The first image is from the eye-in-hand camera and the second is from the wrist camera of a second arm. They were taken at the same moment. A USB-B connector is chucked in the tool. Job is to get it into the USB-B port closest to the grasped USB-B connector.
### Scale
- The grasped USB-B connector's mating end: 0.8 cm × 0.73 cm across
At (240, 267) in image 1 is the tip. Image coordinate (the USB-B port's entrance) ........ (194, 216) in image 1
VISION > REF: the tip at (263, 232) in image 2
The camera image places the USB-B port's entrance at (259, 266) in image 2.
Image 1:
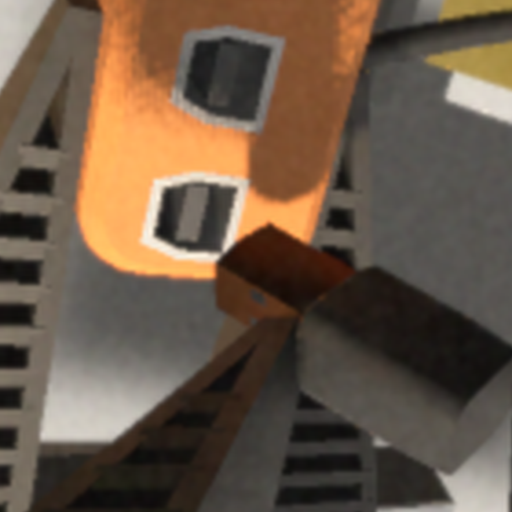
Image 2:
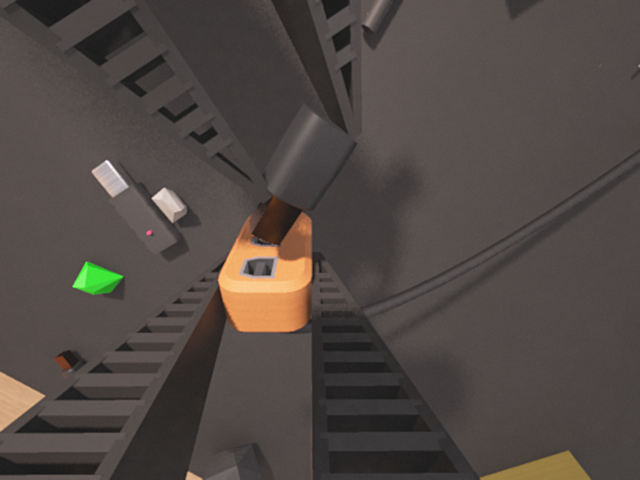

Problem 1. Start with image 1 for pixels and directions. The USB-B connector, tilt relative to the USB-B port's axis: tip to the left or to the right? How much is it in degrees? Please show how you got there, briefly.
Tip at (240, 267)
20 mm back along its center line: (401, 362)
If it were straight, that would be at (303, 379)
The difference has a component of 98.6 px to the right
At about 11.38 px/mm, that's 98.6 / 11.38 = 8.7 mm
Its back end leans asin(8.7 / 20) = 26° that way, so its tip points to the left
Answer: 26° left
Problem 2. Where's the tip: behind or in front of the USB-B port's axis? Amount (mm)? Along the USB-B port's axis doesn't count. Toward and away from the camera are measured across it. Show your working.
Image 1: tip at (240, 267), USB-B port at (194, 216)
Image 2: tip at (263, 232), USB-B port at (259, 266)
Let g be the gap along the axis, d the offset away from image 1's camera, and s the offset to the right in image 1
s ≈ 1.5 mm
In image 1 it looks 6.3 mm out along the axis: 0.48 g + 0.88 d - 0.01 s = 6.3
In image 2 it looks 8.3 mm out along the axis: 0.82 g - 0.52 d + 0.22 s = 8.3
Solving: g = 10.6 mm, d = 1.4 mm
Answer: 1.4 mm behind
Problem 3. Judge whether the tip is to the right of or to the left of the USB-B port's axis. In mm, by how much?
1.5 mm right
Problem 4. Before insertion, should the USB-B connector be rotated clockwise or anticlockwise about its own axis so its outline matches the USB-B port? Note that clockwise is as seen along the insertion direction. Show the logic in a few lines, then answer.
Across its tip, its midline runs from (212, 284) to (266, 251)
Matched to the USB-B port, that would run from (213, 274) to (264, 261)
So it's rolled about 17° anticlockwise
Answer: Clockwise
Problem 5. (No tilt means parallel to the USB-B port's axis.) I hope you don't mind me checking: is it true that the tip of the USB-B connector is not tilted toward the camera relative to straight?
No
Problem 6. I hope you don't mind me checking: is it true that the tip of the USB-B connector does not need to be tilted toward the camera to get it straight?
Yes
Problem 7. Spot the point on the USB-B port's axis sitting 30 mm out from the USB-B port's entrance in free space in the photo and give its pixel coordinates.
(278, 373)
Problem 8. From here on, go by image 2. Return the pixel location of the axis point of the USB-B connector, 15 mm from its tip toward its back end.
(293, 183)
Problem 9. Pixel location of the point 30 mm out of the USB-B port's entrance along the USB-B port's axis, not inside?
(245, 151)
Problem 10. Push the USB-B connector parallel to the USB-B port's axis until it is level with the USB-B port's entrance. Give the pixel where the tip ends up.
(266, 267)
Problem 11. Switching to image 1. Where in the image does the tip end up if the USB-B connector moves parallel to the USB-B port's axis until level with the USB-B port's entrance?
(213, 220)
